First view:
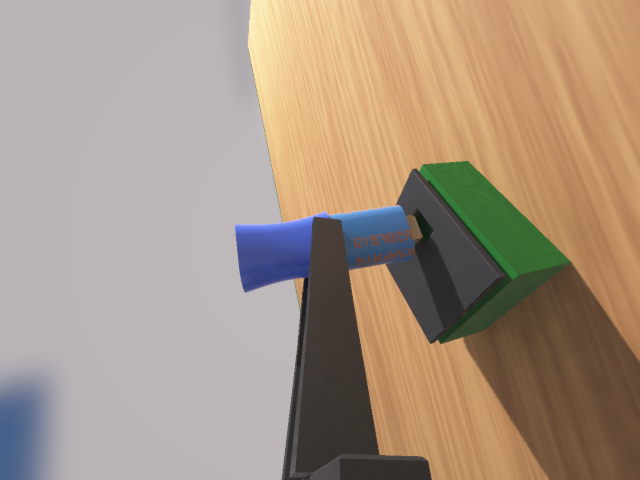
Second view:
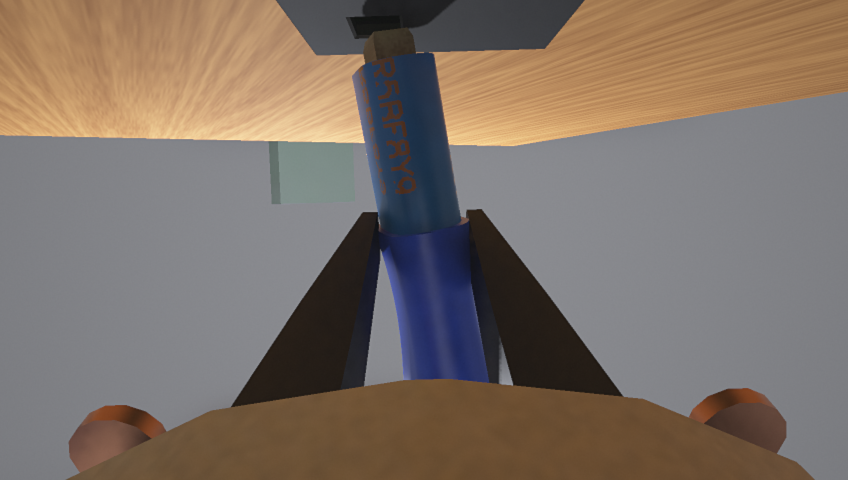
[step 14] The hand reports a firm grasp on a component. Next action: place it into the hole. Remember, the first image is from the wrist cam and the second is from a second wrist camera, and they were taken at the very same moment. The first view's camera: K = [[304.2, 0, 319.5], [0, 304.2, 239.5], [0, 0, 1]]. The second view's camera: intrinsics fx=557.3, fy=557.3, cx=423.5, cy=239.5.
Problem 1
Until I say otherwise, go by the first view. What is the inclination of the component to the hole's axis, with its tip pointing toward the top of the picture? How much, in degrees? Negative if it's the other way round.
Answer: 0

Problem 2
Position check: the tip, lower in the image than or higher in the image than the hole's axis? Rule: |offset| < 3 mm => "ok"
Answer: ok

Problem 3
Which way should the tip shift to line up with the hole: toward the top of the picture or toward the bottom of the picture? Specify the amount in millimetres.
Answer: 0.9 mm up

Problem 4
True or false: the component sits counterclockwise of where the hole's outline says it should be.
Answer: False.

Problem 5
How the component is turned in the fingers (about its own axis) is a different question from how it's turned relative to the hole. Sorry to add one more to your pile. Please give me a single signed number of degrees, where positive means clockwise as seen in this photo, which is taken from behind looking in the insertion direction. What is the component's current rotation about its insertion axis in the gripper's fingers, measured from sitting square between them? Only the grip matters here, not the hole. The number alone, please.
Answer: 16

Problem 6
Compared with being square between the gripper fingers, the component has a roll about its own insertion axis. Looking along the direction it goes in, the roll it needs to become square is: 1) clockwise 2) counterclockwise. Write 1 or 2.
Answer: 2

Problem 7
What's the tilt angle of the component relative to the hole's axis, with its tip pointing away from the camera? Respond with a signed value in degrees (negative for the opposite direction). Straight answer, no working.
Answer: -10

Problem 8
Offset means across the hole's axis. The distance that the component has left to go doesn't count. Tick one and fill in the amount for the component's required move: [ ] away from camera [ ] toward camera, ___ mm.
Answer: Toward camera, 1.3 mm
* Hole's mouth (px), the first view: (420, 227)
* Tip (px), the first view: (415, 229)
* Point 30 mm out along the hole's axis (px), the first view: (354, 237)
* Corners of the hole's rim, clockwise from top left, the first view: (416, 209), (432, 230), (423, 245), (409, 223)
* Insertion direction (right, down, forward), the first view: [0.94, -0.14, 0.32]
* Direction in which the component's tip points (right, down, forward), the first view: [0.98, -0.15, 0.15]
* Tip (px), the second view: (385, 35)
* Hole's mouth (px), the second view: (376, 27)
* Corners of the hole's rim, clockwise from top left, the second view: (348, 17), (399, 16), (401, 36), (356, 38)
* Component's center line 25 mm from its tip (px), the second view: (408, 167)
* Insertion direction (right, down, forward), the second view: [-0.03, -1.00, -0.07]
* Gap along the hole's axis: 1.4 mm
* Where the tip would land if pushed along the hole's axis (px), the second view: (385, 27)
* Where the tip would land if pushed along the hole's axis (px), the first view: (418, 229)

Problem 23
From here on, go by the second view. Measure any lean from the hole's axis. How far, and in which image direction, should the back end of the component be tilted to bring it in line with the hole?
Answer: 9° to the left

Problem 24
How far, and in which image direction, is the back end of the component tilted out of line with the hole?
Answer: 9° to the right
